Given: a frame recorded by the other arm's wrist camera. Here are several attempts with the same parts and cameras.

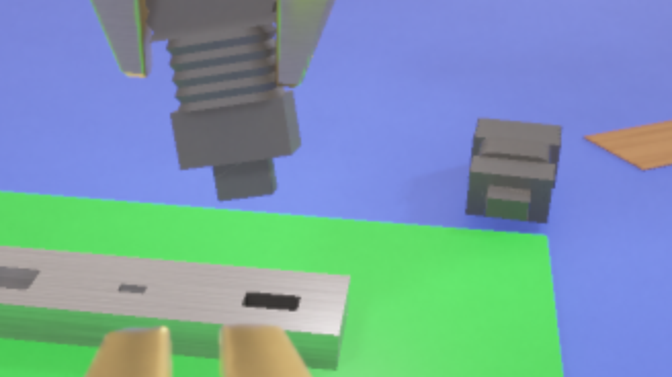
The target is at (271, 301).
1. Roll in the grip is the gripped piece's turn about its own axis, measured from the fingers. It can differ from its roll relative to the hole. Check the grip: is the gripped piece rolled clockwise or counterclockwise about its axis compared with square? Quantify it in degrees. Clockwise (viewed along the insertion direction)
1.5° clockwise
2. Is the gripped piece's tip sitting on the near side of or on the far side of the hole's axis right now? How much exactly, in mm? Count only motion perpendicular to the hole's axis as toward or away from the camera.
8.3 mm to the near side
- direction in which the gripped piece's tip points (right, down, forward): [0.16, 0.95, 0.25]
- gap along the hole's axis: 30.1 mm

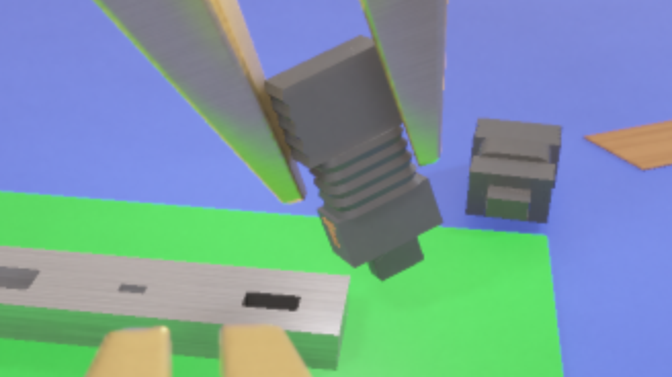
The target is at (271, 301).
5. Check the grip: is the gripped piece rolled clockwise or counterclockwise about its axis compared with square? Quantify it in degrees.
28.8° counterclockwise
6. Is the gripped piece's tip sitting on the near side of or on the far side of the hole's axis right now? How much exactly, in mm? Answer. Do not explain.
10.9 mm to the far side
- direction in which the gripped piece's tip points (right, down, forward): [0.35, 0.84, 0.42]
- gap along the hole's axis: 4.4 mm

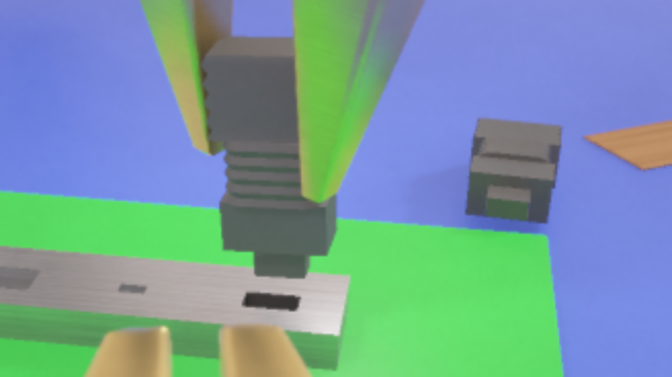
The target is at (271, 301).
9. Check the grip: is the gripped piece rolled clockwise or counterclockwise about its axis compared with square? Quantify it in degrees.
29.7° counterclockwise
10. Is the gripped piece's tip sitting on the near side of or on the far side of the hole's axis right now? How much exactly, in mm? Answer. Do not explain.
1.5 mm to the far side
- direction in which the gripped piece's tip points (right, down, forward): [0.04, 0.87, 0.49]
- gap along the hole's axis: 6.9 mm

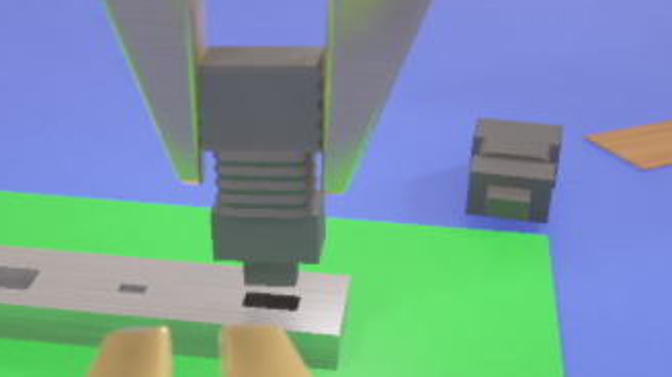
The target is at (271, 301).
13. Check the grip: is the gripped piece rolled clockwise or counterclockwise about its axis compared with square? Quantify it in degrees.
0.0°
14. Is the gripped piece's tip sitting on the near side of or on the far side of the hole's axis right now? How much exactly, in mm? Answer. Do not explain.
0.3 mm to the far side
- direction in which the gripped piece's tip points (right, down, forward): [0.04, 0.87, 0.49]
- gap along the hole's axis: 5.3 mm

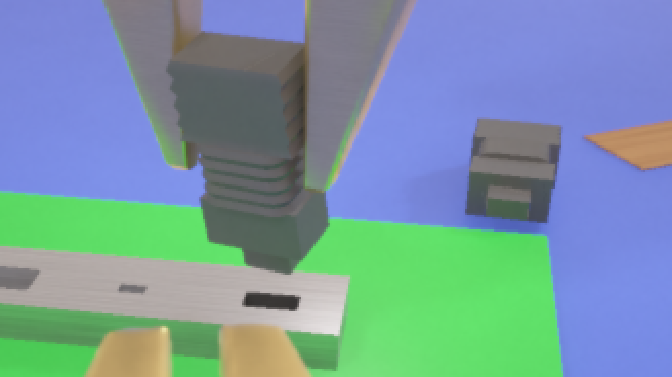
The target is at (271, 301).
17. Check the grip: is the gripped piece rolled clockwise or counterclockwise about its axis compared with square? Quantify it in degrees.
6.4° clockwise
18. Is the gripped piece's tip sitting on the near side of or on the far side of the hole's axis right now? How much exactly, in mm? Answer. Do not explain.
0.3 mm to the far side
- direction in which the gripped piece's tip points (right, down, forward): [0.13, 0.77, 0.62]
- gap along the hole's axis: 9.8 mm

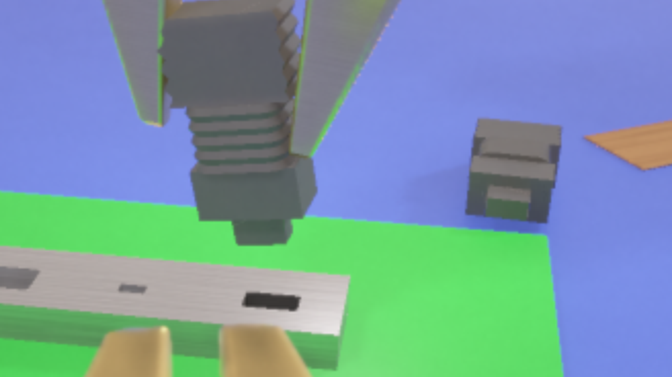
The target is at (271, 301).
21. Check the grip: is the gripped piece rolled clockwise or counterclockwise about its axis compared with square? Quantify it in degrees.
0.3° counterclockwise
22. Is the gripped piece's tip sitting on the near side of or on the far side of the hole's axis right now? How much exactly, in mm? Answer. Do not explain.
0.3 mm to the near side
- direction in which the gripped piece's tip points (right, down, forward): [0.15, 0.87, 0.47]
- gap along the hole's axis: 15.9 mm

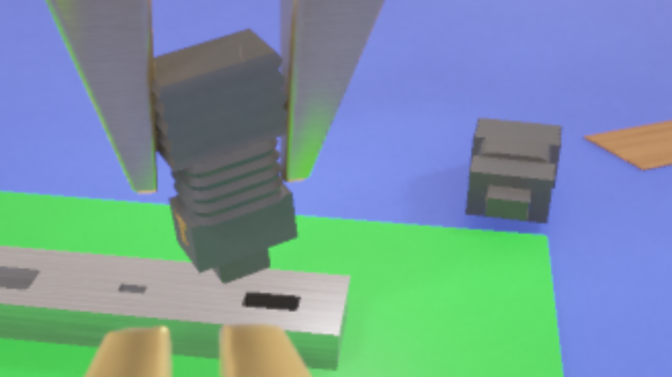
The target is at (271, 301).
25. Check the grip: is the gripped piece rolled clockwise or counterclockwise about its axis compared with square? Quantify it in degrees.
12.0° counterclockwise
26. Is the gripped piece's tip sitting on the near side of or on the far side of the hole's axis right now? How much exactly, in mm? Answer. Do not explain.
1.1 mm to the near side
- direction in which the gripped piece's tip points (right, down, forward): [0.11, 0.78, 0.61]
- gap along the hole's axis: 8.8 mm

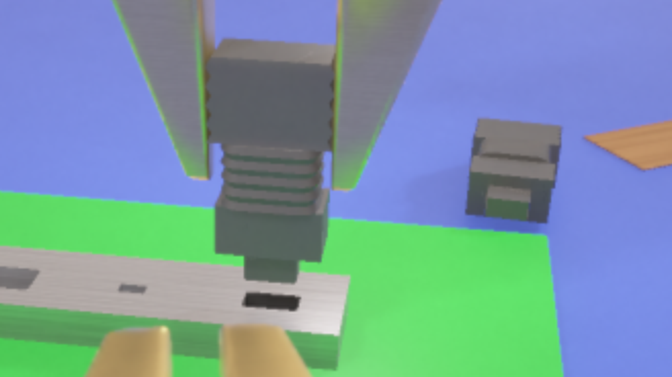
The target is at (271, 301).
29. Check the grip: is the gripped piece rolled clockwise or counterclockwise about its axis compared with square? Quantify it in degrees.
0.0°
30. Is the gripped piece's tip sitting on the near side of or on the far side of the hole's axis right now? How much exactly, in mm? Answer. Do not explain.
0.0 mm
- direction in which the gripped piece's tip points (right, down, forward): [-0.02, 0.87, 0.50]
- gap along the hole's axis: 6.5 mm
